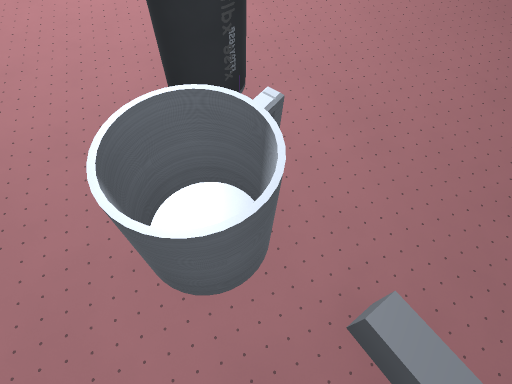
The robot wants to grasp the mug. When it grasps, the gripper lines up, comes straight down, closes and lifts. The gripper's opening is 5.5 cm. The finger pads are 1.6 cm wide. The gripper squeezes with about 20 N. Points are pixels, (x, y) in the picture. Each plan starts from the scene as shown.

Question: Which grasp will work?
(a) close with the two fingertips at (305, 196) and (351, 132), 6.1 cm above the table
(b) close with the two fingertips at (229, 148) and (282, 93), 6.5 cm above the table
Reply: (b)

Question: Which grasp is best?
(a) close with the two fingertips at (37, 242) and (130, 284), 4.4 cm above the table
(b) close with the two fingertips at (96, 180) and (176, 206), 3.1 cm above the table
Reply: (b)

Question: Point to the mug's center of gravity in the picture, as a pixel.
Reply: (209, 198)
